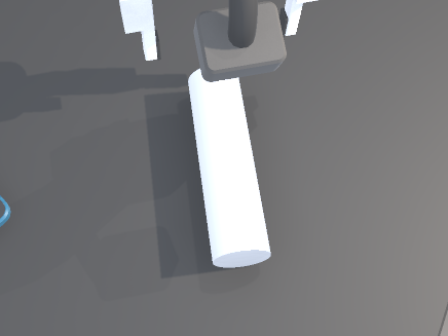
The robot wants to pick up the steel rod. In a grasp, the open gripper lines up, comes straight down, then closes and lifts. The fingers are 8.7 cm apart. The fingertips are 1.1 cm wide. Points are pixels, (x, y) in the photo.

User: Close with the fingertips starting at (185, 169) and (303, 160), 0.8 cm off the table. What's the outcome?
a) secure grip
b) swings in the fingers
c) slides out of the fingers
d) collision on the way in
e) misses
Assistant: a
